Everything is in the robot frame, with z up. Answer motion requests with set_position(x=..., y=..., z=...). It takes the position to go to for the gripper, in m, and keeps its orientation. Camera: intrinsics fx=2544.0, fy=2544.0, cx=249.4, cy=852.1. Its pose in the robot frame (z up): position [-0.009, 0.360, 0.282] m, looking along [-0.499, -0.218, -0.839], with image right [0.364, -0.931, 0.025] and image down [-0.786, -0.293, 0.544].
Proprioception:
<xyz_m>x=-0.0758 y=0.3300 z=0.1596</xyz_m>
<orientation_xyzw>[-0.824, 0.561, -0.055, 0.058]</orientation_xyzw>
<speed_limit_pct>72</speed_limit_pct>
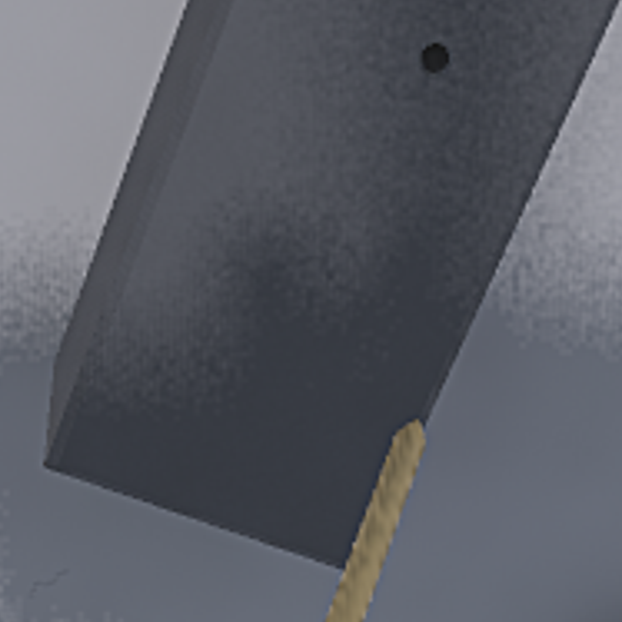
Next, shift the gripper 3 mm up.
set_position(x=-0.0758, y=0.3300, z=0.1626)

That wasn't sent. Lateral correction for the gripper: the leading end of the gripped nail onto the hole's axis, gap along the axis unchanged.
set_position(x=-0.0711, y=0.3228, z=0.1596)
